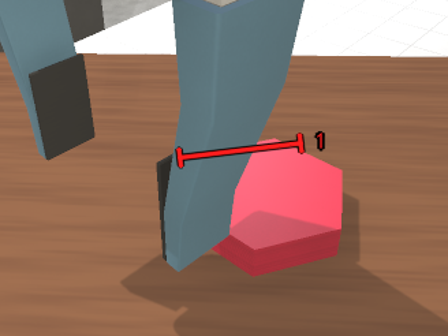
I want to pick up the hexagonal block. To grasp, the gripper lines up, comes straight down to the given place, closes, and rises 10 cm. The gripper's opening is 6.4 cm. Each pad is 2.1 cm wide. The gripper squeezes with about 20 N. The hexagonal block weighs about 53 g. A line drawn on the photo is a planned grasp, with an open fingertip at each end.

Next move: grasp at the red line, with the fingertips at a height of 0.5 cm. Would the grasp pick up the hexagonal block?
No.
